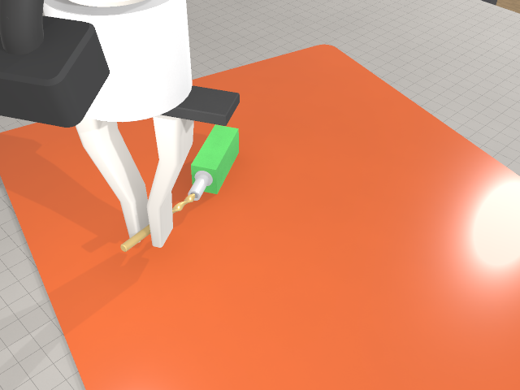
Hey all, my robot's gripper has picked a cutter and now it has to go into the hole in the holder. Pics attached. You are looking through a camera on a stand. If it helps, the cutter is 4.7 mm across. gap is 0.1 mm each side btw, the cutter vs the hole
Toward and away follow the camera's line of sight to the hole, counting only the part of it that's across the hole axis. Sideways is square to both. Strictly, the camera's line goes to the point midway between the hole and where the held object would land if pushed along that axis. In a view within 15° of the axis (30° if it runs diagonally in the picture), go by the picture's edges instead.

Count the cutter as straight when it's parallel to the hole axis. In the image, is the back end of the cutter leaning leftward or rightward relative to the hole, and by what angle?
Leftward, 18°

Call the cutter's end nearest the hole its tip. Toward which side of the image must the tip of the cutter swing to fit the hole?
Left

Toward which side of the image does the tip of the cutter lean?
Right
